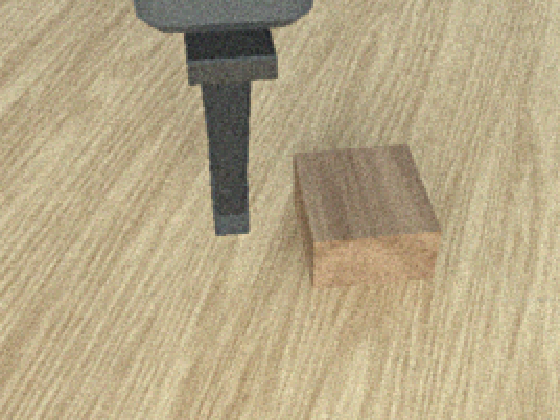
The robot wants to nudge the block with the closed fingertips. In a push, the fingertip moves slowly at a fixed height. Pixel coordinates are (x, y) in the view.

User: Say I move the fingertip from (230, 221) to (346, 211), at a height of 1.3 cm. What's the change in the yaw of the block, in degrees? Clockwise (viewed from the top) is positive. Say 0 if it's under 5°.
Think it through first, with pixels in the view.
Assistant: In the view, it goes mostly right.
The center of mass is at (361, 214). Projected to the push's height, it's at (362, 208).
The push's line passes through the center of mass.
Pushing right, through the center of mass, slides it with almost no turn.
Answer: 0
